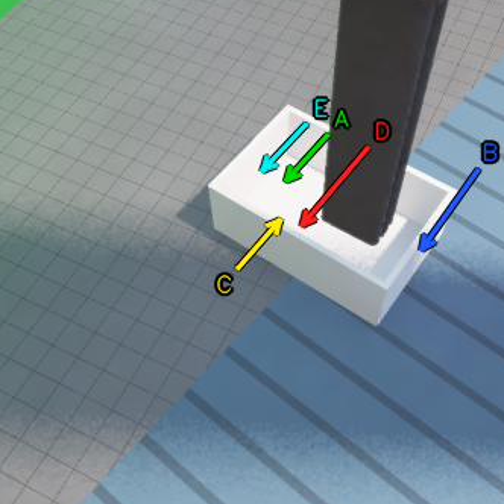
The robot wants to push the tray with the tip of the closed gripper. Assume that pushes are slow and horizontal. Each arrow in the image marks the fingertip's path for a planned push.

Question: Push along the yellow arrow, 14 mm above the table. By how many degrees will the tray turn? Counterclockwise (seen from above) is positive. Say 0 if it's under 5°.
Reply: -13
